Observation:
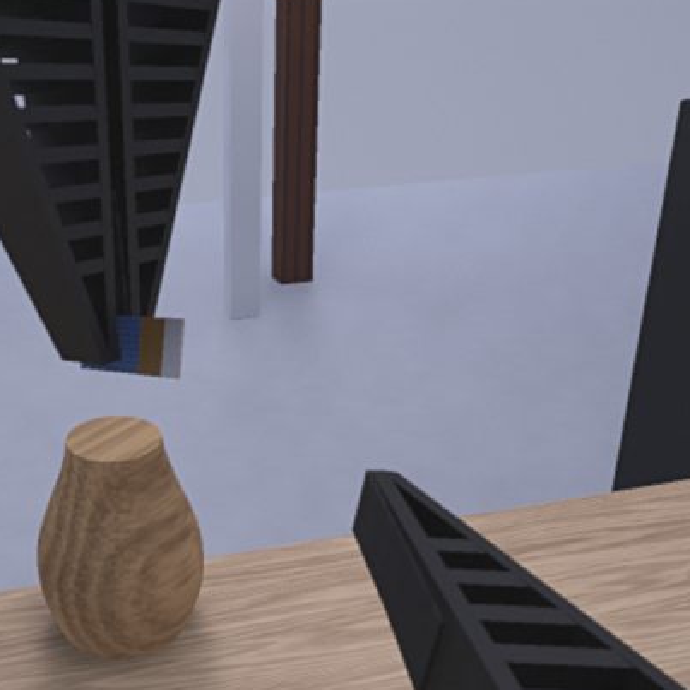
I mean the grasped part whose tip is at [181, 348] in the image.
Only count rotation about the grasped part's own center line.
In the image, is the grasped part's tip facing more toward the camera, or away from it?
toward
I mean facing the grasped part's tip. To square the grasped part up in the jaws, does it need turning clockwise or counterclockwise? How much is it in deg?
counterclockwise, 17 deg
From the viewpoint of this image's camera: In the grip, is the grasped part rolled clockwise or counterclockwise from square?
clockwise
